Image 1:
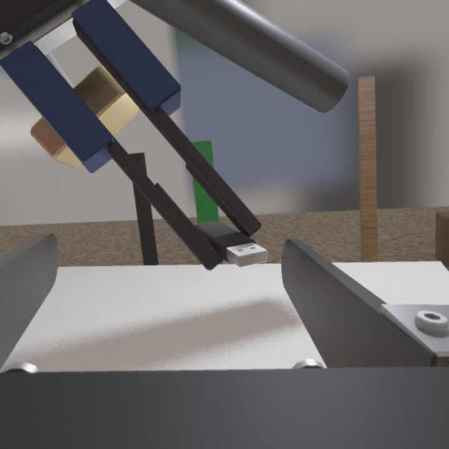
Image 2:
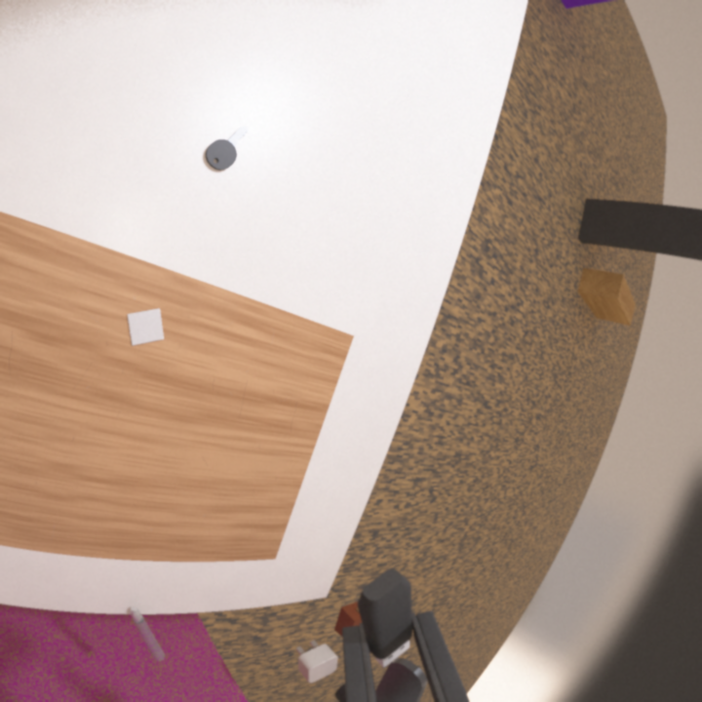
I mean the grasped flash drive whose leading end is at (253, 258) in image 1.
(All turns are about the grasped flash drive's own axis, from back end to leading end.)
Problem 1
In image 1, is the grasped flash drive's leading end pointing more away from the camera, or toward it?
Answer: Toward
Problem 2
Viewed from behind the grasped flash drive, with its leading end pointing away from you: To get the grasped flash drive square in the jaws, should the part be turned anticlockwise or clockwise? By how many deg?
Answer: 31° clockwise
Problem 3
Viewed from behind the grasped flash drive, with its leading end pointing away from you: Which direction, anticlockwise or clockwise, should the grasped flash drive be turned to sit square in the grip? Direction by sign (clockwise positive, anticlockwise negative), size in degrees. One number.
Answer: 31
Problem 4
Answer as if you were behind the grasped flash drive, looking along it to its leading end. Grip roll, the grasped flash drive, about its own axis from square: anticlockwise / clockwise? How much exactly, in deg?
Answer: 31° anticlockwise
